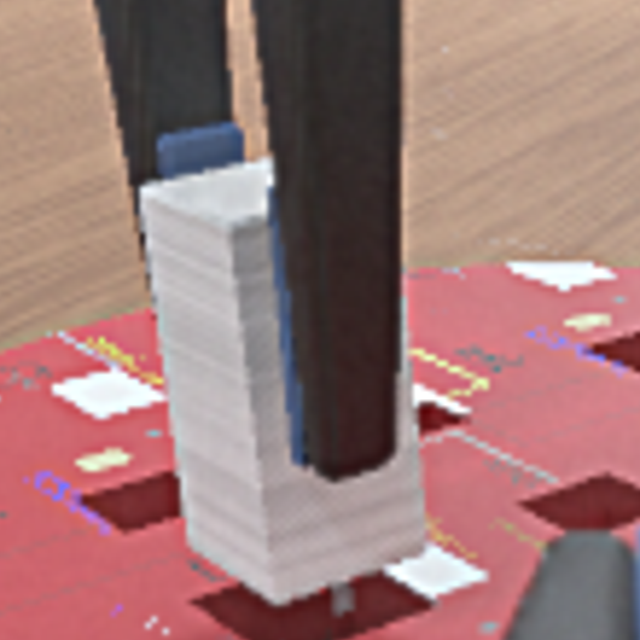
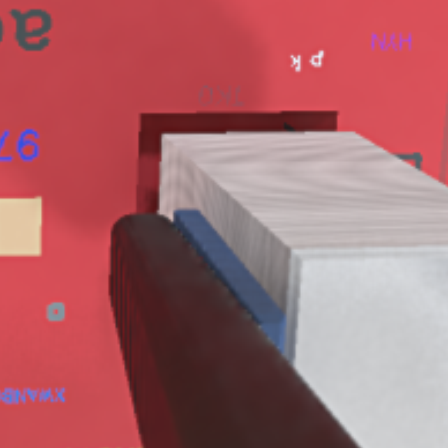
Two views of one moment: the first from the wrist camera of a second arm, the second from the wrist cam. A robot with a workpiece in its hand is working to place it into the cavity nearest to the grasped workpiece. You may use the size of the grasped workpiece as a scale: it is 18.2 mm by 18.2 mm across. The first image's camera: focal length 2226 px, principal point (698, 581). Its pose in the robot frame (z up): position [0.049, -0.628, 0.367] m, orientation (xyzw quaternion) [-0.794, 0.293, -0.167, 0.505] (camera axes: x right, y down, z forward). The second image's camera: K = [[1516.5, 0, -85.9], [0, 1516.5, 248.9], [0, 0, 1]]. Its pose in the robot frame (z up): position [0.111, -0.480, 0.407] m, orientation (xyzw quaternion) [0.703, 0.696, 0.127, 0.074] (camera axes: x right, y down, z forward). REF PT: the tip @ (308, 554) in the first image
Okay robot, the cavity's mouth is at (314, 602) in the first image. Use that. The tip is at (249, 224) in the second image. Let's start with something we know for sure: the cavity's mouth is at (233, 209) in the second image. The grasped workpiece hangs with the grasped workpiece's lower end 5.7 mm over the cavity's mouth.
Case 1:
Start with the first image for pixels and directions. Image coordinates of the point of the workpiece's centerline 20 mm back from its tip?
(287, 375)
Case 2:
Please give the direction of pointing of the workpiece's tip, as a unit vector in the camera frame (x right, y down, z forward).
[0.03, 0.90, 0.43]
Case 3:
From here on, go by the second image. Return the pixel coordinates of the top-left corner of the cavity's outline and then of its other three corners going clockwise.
(139, 113), (338, 110), (322, 301), (131, 305)
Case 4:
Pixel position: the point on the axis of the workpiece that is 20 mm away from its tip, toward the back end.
(318, 288)
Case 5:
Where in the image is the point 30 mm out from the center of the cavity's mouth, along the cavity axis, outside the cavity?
(336, 304)
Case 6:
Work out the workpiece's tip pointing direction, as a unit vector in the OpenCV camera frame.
[-0.08, -0.28, 0.96]
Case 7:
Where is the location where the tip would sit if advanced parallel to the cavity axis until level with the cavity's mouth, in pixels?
(233, 209)
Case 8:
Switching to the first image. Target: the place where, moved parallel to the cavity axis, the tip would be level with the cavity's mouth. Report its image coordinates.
(314, 602)
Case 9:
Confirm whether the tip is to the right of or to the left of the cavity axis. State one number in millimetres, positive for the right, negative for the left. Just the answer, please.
0.0
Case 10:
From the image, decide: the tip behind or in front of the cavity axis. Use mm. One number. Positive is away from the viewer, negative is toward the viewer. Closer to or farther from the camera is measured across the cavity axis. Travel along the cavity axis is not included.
0.0
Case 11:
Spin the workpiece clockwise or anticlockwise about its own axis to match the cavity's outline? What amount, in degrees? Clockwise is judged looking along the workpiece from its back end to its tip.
0°
